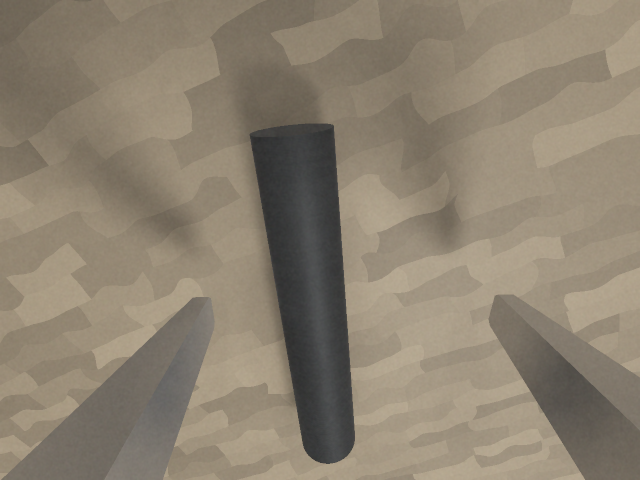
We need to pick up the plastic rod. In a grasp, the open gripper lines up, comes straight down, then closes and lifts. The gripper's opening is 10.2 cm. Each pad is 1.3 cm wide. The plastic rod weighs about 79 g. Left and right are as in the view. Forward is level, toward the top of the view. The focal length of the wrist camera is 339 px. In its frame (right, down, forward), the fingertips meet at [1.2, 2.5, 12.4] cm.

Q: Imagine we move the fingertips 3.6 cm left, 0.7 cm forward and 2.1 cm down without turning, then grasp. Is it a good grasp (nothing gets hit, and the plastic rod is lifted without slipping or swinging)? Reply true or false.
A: true

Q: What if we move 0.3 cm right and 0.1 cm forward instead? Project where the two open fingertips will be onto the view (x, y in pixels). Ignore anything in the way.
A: [219, 308] and [499, 305]

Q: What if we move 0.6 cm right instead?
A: [229, 310] and [508, 307]

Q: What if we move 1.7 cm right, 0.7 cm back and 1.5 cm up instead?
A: [255, 354] and [559, 350]

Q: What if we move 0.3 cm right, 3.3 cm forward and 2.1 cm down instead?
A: [222, 205] and [491, 204]

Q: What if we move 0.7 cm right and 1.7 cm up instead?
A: [221, 342] and [538, 338]

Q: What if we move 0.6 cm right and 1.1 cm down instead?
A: [235, 293] and [493, 291]
